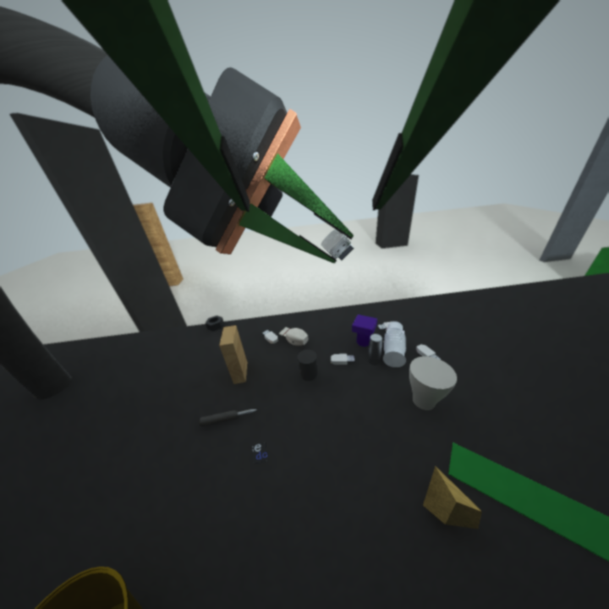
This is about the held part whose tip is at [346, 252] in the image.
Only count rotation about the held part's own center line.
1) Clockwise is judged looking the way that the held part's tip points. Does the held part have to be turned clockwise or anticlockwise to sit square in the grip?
clockwise
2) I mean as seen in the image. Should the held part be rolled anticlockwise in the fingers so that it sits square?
yes
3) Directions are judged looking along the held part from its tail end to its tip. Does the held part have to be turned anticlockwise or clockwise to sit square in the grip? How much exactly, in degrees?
9° clockwise
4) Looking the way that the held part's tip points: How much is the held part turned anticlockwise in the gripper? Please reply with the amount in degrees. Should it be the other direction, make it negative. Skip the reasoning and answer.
+9
